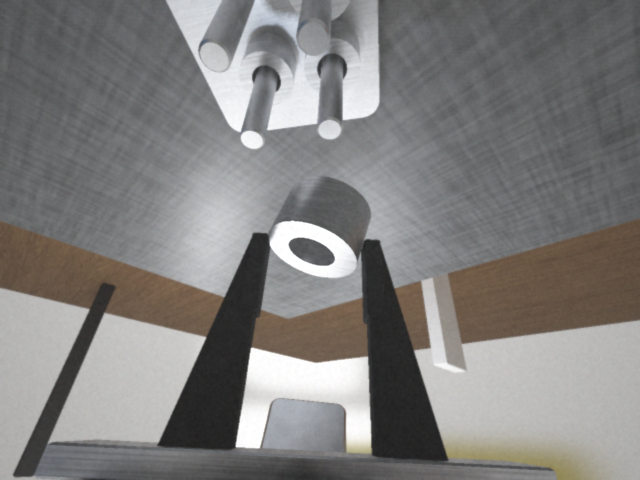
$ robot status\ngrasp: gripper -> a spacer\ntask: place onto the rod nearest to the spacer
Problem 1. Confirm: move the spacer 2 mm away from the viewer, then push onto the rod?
No. Tilt the spacer's tail end 15.9° to the right, pivoting on its leading end. Then make that move, and push it straight on.

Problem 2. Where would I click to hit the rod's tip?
(329, 129)

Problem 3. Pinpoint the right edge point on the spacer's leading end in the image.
(370, 218)

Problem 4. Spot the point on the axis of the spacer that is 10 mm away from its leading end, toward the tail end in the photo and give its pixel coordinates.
(320, 229)

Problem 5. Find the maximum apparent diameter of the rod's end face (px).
22

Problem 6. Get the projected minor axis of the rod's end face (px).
19

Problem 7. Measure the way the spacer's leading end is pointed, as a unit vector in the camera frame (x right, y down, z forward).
[0.32, -0.80, 0.52]

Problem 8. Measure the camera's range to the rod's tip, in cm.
14.0 cm

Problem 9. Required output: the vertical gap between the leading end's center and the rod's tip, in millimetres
46

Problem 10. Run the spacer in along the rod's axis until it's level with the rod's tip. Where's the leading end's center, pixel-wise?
(332, 125)
